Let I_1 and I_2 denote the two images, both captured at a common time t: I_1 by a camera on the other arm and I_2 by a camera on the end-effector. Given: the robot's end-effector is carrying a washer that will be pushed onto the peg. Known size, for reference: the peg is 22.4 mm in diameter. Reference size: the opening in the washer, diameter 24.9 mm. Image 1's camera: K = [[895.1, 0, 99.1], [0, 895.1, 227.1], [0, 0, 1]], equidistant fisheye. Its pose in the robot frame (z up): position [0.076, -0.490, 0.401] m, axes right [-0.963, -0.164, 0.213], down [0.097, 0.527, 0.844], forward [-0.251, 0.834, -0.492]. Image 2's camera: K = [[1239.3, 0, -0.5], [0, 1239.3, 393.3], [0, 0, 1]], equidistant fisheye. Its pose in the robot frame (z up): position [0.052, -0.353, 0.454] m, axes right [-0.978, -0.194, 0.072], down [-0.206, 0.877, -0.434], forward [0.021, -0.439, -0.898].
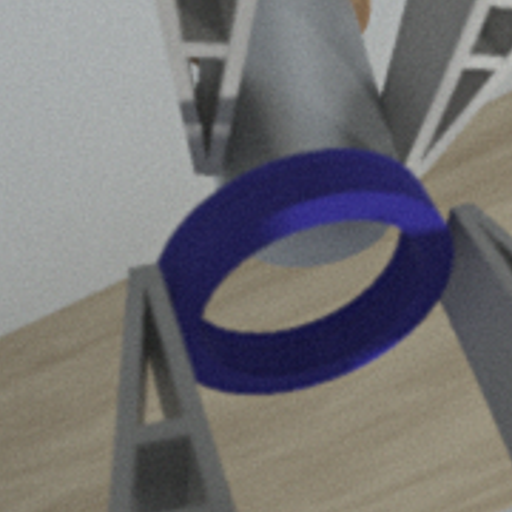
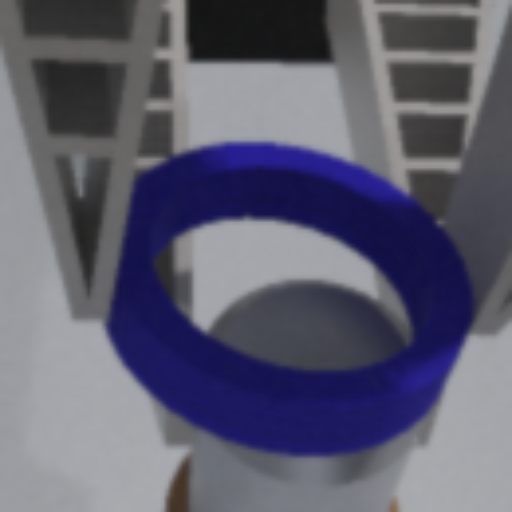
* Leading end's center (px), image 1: (295, 259)
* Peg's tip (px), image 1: (316, 226)
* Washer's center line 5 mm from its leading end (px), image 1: (310, 294)
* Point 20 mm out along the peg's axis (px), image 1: (343, 386)
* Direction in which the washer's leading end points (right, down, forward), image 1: [-0.18, -0.70, 0.69]
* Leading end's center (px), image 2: (278, 313)
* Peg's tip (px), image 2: (315, 367)
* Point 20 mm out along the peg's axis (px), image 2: (340, 239)
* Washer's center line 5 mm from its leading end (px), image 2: (290, 273)
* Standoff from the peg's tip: 5.8 mm
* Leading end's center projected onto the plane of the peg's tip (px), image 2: (273, 347)
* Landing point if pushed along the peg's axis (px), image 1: (288, 216)
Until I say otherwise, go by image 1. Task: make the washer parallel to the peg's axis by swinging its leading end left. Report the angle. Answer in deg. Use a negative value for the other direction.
-12
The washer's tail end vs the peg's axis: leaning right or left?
Right
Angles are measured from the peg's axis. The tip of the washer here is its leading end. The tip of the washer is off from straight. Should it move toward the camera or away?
toward
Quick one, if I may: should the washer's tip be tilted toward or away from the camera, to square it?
Toward
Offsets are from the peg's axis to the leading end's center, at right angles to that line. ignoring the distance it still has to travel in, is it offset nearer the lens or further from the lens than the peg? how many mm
nearer the lens, 3.2 mm
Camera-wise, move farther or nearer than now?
Farther
